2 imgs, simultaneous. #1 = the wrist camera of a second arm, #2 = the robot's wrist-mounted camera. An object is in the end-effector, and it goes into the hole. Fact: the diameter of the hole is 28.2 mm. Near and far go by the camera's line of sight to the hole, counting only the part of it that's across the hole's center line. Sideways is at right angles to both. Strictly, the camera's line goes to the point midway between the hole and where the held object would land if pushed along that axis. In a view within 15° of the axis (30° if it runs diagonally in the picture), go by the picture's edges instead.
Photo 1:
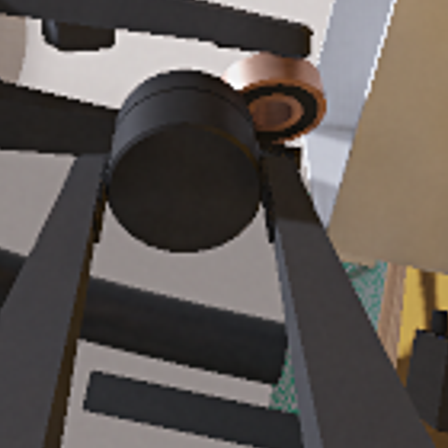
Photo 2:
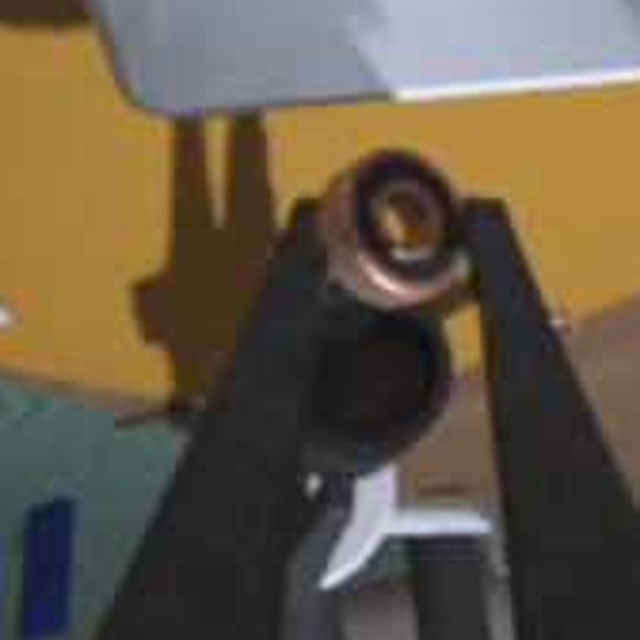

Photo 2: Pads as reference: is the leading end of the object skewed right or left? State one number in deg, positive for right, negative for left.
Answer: -34.5
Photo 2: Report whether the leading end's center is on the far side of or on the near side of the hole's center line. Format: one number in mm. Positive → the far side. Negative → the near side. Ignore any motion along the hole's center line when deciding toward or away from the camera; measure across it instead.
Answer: +21
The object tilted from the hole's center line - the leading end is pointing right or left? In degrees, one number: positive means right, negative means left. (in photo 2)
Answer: -22.7
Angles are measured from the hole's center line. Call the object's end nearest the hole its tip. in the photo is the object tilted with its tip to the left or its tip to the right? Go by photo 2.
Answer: left
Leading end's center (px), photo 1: (272, 113)
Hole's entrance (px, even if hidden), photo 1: (185, 132)
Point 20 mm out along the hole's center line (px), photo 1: (185, 95)
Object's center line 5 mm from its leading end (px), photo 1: (270, 99)
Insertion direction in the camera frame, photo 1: [0.01, 0.51, -0.86]
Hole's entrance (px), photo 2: (362, 362)
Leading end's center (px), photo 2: (381, 232)
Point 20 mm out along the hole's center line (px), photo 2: (382, 328)
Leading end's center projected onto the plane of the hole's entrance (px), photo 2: (374, 249)
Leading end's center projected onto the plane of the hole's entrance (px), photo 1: (275, 128)
